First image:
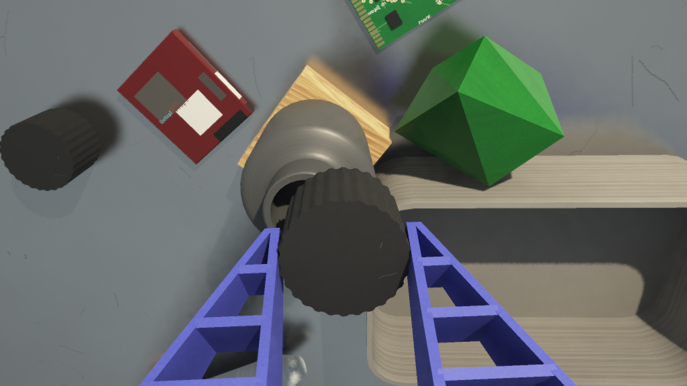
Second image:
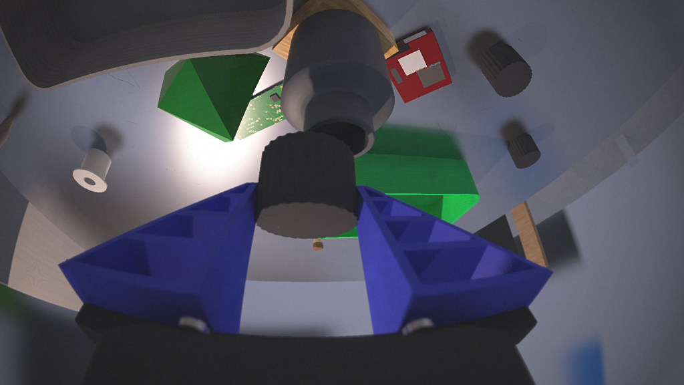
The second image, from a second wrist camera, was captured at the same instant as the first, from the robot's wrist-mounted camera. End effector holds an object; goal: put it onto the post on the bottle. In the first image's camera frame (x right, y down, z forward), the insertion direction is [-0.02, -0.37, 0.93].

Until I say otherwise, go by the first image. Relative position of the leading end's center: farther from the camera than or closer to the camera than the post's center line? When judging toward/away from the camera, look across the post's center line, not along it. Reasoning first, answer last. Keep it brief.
The first image: leading end at (342, 220), post at (306, 213)
The second image: leading end at (307, 160), post at (339, 141)
Let g be the gap along the axis, d the offset away from the first image's camera, and s the offset to the right in the first image
s ≈ 11.7 mm
In the first image it looks 0.6 mm out along the axis: 0.41 g + 0.91 d - 0.08 s = 0.6
In the second image it looks 6.5 mm out along the axis: 0.79 g - 0.59 d - 0.14 s = 6.5
Solving: g = 8.7 mm, d = -2.2 mm
Answer: Closer
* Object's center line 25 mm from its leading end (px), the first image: (344, 260)
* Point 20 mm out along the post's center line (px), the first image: (302, 241)
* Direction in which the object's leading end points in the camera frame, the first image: [-0.02, -0.37, 0.93]
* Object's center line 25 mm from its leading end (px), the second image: (306, 224)
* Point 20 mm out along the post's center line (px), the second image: (340, 186)
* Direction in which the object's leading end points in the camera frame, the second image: [-0.03, -0.89, 0.45]
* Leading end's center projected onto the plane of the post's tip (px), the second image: (308, 142)
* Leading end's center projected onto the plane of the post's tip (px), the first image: (342, 208)
